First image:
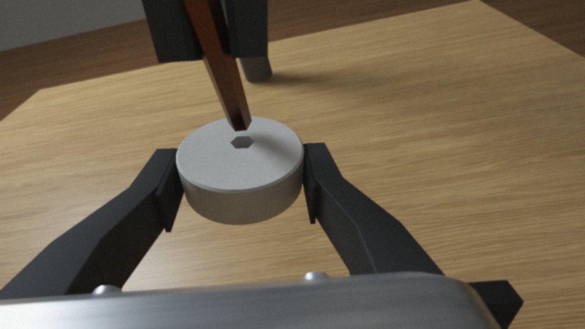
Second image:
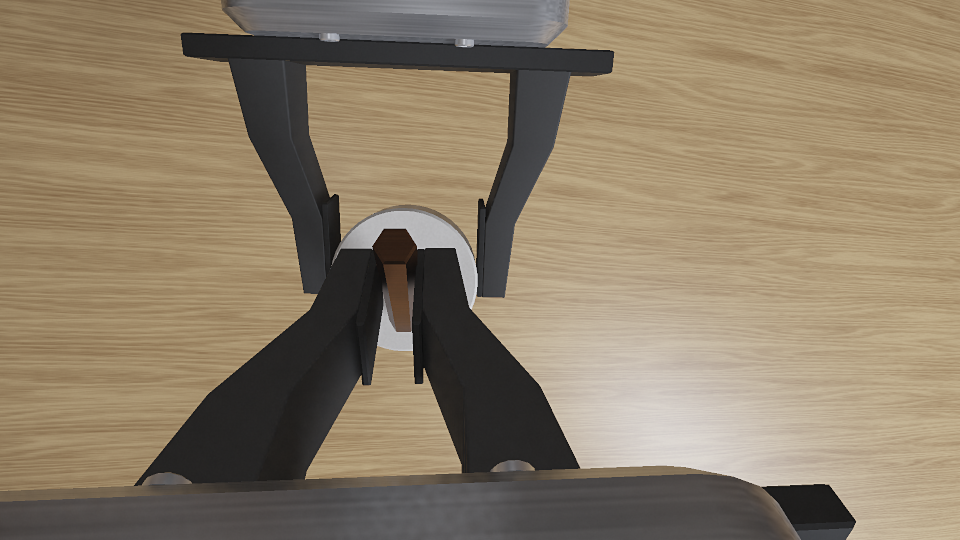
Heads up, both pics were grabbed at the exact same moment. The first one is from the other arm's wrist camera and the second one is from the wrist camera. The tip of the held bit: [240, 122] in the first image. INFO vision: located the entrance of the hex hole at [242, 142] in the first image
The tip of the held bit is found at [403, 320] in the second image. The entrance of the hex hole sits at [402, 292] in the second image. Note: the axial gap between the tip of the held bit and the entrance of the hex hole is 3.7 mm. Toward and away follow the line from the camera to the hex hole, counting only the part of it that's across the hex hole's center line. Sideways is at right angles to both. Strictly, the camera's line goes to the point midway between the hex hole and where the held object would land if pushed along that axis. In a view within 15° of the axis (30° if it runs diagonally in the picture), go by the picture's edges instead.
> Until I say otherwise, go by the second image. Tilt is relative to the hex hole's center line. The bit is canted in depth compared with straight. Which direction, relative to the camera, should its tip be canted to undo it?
Toward the camera
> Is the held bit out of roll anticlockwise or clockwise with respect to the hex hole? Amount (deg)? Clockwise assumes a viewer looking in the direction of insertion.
2.0° anticlockwise
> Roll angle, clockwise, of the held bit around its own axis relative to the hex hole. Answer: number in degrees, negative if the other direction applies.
-2.0
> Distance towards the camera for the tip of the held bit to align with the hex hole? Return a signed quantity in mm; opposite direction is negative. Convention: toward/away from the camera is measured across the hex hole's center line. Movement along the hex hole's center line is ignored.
+7
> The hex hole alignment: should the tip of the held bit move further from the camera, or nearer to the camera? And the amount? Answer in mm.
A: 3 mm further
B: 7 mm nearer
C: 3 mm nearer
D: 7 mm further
B
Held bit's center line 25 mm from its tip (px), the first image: [228, 85]
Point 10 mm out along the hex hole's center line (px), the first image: [240, 119]
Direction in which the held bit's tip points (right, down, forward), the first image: [0.00, 0.34, 0.94]
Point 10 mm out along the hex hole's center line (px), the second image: [399, 300]
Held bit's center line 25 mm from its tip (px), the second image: [401, 297]
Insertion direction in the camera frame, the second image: [-0.04, -0.19, 0.98]
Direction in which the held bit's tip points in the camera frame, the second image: [-0.11, 0.33, 0.94]
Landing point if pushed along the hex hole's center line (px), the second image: [405, 316]
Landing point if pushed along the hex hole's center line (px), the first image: [241, 130]
